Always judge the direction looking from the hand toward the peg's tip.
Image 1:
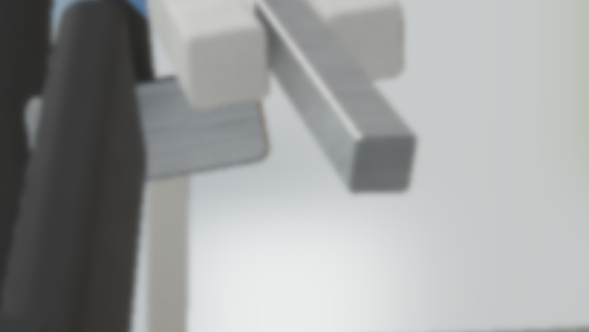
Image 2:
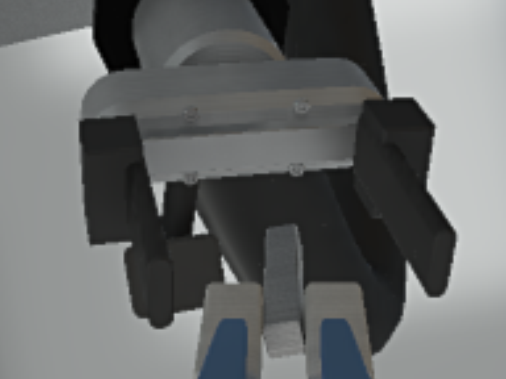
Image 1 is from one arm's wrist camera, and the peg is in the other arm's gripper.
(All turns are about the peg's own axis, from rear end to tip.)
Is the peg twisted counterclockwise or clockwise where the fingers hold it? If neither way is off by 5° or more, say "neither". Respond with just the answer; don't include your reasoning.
counterclockwise
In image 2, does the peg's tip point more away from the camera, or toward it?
away
